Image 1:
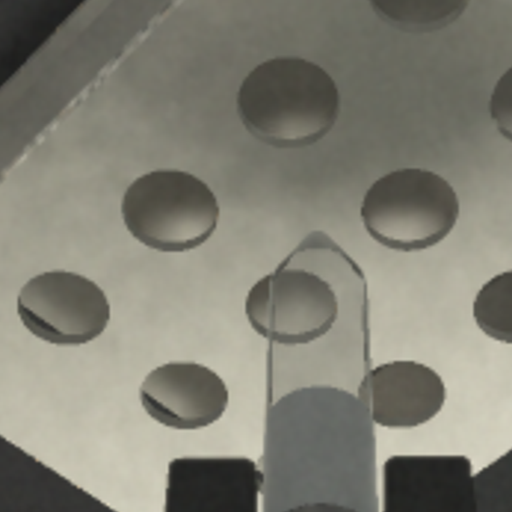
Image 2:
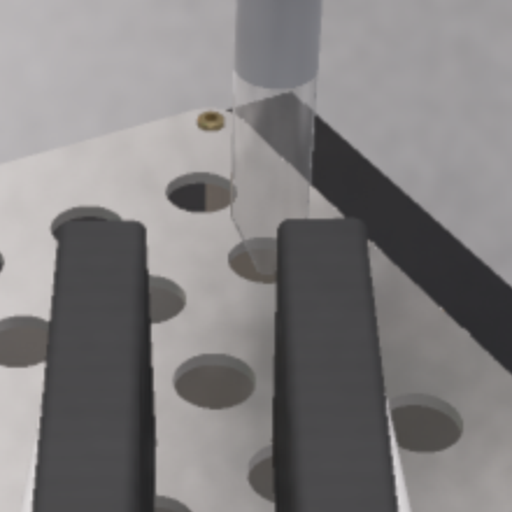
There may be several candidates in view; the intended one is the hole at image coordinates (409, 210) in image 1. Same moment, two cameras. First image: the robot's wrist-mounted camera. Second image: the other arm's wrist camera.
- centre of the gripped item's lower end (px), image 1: [317, 240]
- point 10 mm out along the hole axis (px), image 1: [414, 262]
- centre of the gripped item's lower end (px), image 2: [266, 269]
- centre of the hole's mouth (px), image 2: [214, 380]
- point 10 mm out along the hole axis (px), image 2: [216, 320]
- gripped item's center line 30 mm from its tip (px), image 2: [276, 68]
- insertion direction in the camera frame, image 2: [-0.02, 0.81, 0.59]
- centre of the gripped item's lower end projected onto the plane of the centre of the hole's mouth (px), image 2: [263, 336]
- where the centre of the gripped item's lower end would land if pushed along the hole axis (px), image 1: [316, 181]
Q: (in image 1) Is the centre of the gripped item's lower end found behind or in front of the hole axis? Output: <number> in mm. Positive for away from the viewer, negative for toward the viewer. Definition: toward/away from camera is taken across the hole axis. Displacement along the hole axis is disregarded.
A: -4.4
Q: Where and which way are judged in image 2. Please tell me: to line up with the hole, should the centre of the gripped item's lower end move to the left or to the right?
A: left
